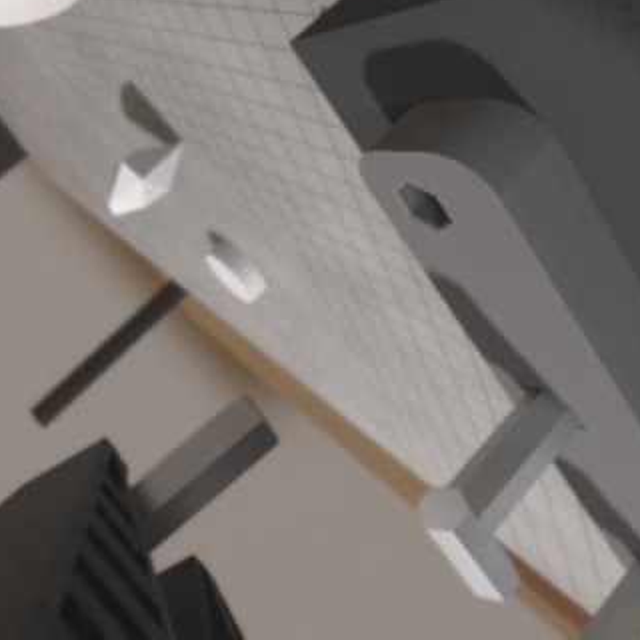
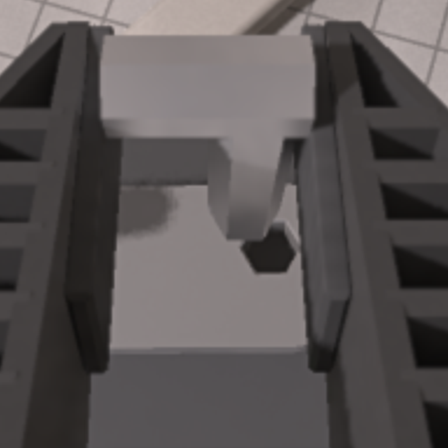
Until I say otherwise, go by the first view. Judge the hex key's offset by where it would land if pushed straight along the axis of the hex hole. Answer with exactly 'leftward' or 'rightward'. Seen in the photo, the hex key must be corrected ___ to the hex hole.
leftward
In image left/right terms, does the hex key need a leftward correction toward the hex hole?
Yes
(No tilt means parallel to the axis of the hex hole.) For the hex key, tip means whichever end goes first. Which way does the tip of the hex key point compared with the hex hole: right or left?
Right
